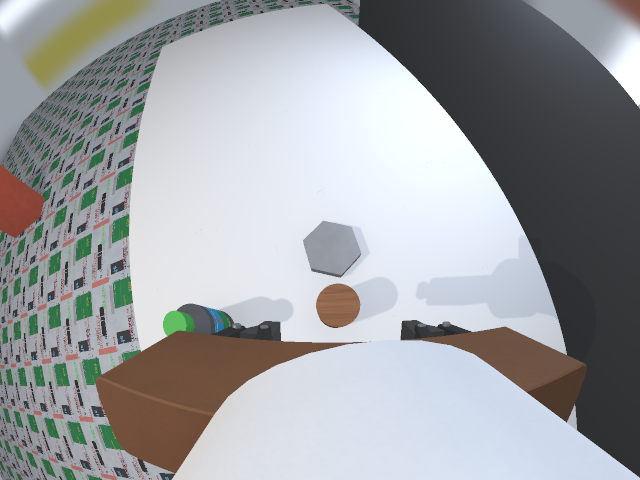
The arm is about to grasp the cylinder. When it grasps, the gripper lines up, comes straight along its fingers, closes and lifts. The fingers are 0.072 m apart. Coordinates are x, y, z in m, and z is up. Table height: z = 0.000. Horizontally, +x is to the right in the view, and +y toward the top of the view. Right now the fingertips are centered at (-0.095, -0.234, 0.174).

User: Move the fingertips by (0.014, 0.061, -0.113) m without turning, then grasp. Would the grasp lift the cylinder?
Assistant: No
